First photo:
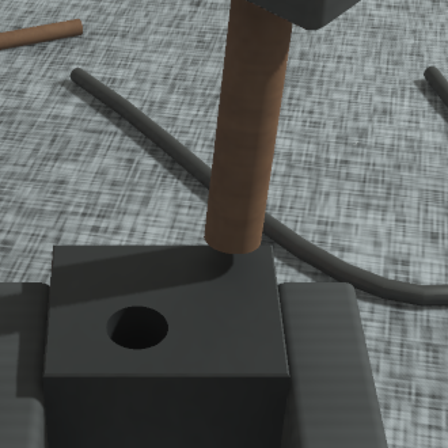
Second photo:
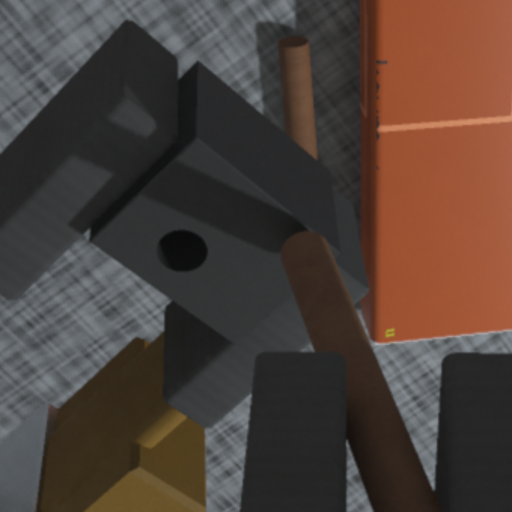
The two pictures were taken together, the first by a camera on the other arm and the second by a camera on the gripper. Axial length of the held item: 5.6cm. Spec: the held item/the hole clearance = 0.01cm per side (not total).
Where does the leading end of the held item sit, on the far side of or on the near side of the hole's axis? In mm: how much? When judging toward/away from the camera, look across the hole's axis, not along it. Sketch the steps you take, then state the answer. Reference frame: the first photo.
The first photo: tip at [232, 238], hole at [137, 327]
The second photo: tip at [304, 252], hole at [182, 251]
Let g be the gap along the axis, d the offset away from the first photo's camera, and s the offset to the right in the first photo
s ≈ 9.9 mm
In the first photo it looks 9.8 mm out along the axis: 0.72 g + 0.7 d - 0.04 s = 9.8
In the second photo it looks -0.5 mm out along the axis: 0.56 g - 0.61 d + 0.56 s = -0.5
Solving: g = 2.4 mm, d = 12.1 mm
Answer: 12.1 mm to the far side

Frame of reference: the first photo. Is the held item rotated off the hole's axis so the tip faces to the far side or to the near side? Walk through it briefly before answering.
Tip at [232, 238]
20 mm back along its center line: [254, 70]
If it were straight, that would be at [243, 83]
The difference has a component of 16.0 px to the far side
At about 5.41 px/mm, that's 16.0 / 5.41 = 3.0 mm
Its back end leans asin(3.0 / 20) = 9° that way, so its tip points to the near side
Answer: near side

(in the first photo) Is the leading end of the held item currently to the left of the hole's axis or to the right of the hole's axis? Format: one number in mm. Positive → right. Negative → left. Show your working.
Tip at [232, 238], hole at [137, 327]
Gap along the axis ≈ 2.4 mm
Pushed straight in, it lands at [231, 255]
Its miss has a component of 90.9 px right
Scale that way ≈ 9.2 px/mm
Offset = 90.9 / 9.2 = 9.9 mm
Answer: 9.9

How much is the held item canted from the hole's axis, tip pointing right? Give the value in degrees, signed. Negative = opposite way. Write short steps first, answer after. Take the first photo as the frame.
Tip at [232, 238]
20 mm back along its center line: [254, 70]
If it were straight, that would be at [243, 83]
The difference has a component of 11.2 px right
At about 10.01 px/mm, that's 11.2 / 10.01 = 1.1 mm
Its back end leans asin(1.1 / 20) = 3° that way, so its tip points left
Answer: -3

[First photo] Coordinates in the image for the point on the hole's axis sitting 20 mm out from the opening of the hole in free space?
[137, 173]

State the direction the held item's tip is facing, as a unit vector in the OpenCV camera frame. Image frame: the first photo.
[-0.06, 0.82, 0.57]

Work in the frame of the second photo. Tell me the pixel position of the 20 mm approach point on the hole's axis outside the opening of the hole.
[178, 347]

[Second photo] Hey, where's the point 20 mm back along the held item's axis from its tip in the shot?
[339, 339]

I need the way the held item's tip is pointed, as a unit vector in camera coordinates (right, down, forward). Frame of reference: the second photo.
[-0.24, -0.58, 0.78]

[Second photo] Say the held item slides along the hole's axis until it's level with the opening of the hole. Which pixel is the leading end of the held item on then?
[303, 242]

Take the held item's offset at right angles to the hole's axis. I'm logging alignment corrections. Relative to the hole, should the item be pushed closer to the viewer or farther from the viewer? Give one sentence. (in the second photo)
It should be pushed farther from the viewer.

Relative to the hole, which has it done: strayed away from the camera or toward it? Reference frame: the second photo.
toward
